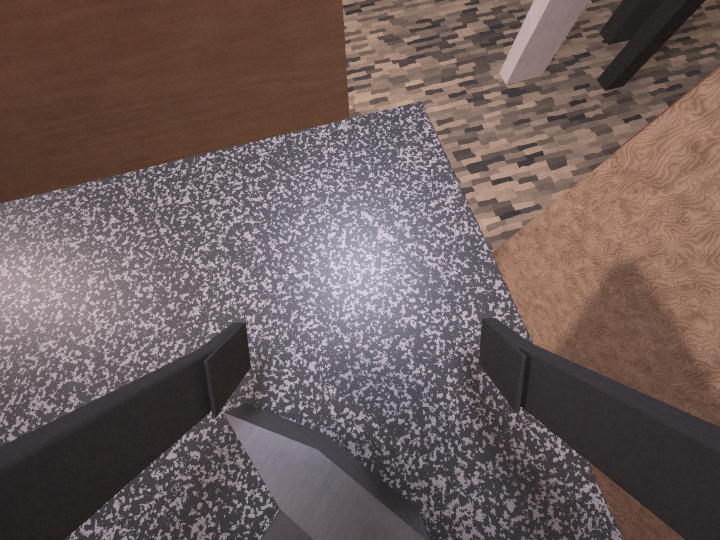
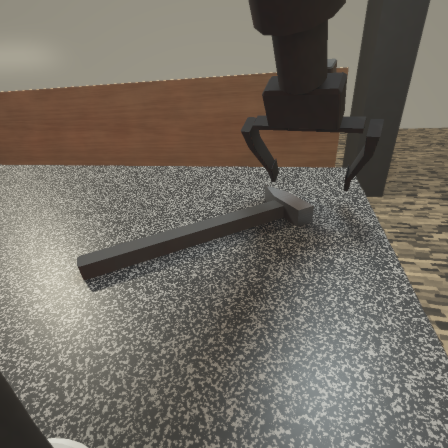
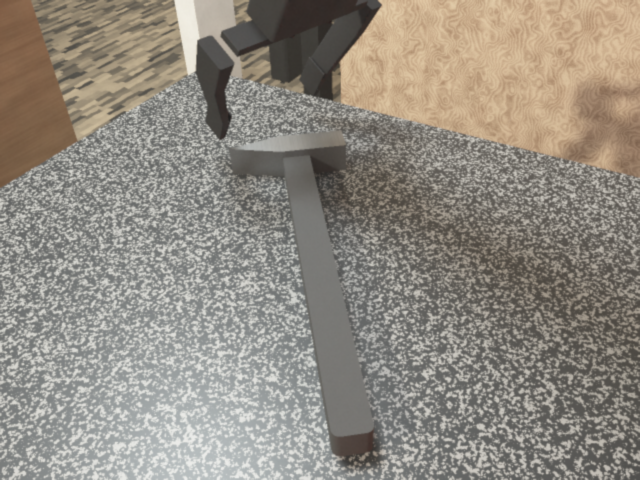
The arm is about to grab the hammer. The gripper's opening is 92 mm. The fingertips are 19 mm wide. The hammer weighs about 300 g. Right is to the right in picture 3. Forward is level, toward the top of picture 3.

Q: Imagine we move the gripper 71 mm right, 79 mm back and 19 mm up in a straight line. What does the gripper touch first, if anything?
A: Nothing
